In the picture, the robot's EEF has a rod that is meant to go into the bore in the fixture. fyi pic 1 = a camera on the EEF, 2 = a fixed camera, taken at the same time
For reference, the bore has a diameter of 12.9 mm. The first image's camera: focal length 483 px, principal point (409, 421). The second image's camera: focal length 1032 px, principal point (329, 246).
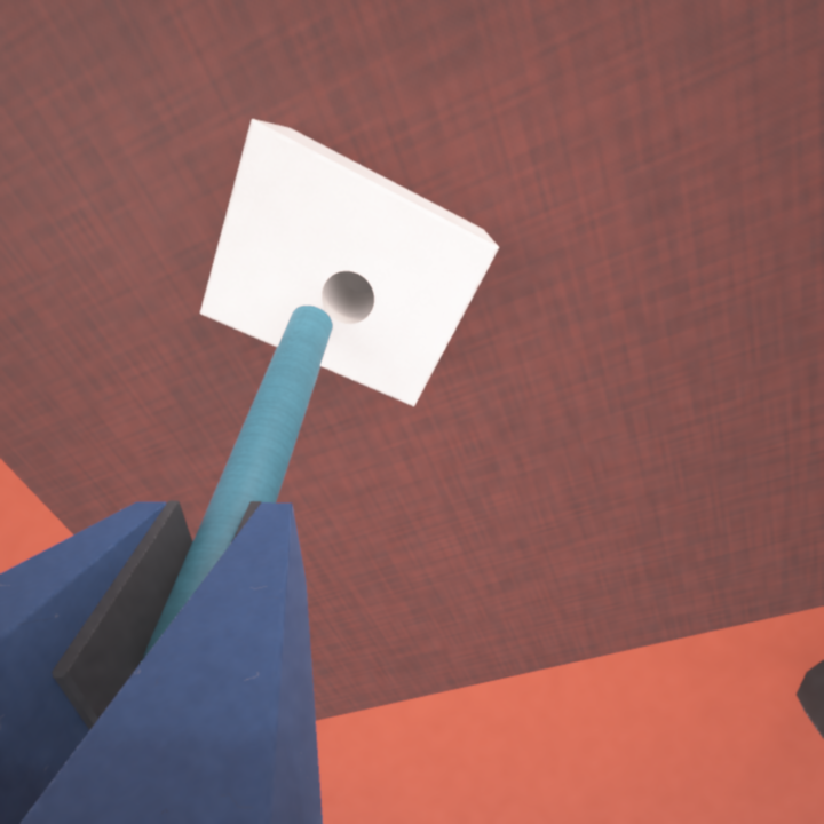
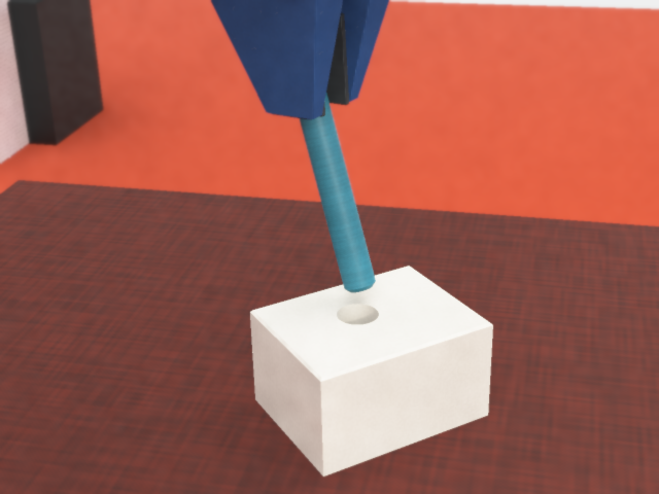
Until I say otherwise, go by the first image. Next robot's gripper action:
Swing the rod's tail end 4° right and 20° toward the top of the picture, pivoting on its tip. Shift the rod 8.1 mm right and 4.1 mm toward the top of the picture. Then push it straight in.
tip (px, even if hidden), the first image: (313, 319)
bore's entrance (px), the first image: (348, 298)
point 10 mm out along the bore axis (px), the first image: (342, 309)
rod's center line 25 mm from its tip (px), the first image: (285, 393)
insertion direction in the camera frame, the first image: [0.02, -0.48, 0.88]
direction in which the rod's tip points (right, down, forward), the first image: [0.10, -0.75, 0.66]
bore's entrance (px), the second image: (357, 314)
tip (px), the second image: (361, 288)
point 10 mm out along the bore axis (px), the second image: (357, 285)
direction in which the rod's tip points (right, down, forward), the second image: [0.25, 0.95, 0.18]
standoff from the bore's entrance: 3.9 mm
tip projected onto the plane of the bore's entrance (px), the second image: (361, 299)
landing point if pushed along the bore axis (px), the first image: (316, 314)
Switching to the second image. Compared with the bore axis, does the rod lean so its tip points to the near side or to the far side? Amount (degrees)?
15° to the near side
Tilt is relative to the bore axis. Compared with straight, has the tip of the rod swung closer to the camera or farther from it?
closer
